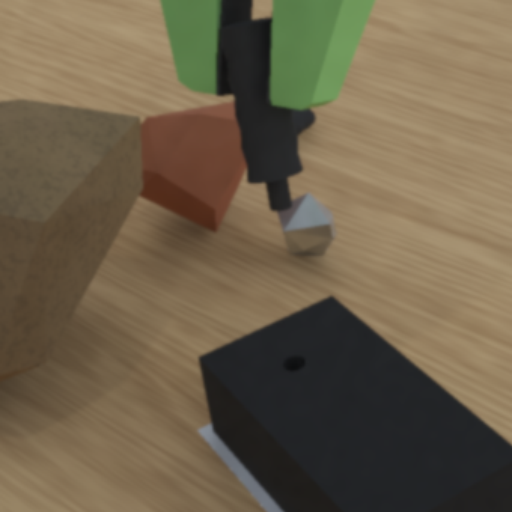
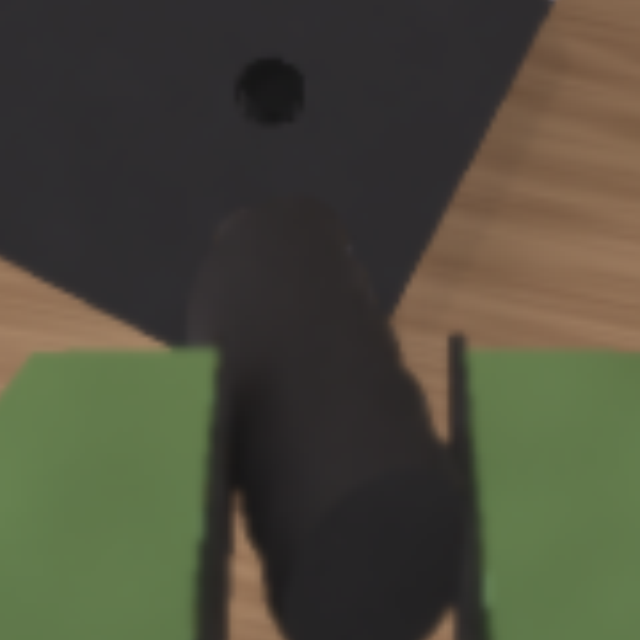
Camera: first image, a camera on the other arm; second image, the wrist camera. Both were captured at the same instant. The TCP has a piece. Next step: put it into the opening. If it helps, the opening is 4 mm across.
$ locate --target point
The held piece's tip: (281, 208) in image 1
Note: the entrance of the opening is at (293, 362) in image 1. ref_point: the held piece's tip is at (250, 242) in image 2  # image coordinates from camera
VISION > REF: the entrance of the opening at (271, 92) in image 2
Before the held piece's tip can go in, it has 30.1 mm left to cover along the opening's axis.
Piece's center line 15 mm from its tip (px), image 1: (265, 116)
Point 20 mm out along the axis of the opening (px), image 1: (280, 268)
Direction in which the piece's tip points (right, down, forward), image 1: [0.15, 0.94, 0.30]
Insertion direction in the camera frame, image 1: [0.08, 0.83, 0.55]
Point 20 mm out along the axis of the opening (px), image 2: (258, 152)
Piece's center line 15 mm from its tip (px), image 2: (306, 389)
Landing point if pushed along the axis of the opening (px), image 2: (270, 133)
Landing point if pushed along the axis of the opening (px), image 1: (301, 354)

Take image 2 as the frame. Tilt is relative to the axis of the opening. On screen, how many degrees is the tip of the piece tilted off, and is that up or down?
11°, up

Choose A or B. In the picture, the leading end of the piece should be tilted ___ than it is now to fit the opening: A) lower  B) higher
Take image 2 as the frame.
A

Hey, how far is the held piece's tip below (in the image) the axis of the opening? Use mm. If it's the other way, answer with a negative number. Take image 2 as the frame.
2

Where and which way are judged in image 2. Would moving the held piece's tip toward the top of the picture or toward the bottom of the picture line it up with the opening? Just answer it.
Up

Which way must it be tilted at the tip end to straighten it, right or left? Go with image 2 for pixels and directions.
right

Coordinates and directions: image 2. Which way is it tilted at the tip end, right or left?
left

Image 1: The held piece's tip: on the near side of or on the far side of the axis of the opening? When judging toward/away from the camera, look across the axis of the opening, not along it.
Far side
